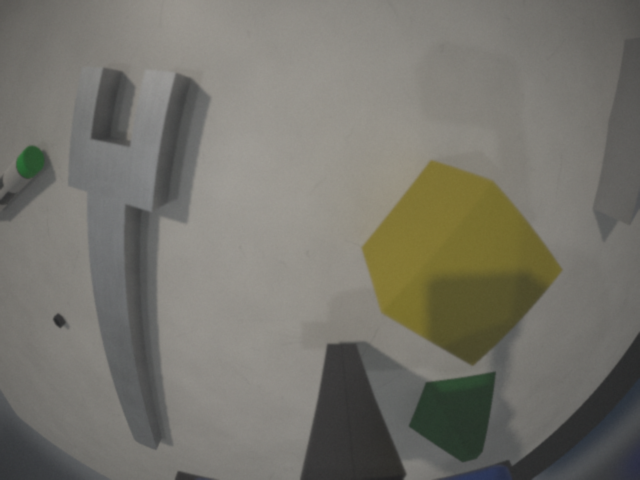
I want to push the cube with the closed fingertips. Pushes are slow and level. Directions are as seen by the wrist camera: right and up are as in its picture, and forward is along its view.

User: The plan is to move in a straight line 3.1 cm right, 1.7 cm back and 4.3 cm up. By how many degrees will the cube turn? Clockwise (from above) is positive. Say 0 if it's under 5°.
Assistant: 0
